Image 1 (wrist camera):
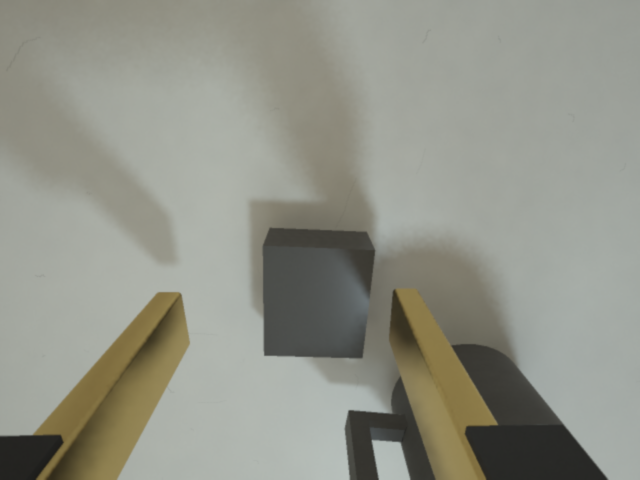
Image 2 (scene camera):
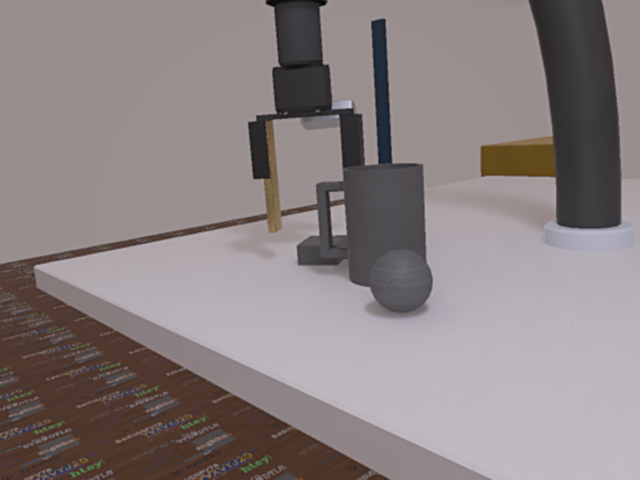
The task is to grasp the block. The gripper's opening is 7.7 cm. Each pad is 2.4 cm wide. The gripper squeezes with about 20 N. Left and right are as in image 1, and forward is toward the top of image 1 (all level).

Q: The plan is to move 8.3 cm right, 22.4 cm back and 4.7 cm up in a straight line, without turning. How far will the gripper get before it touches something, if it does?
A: About 3.4 cm
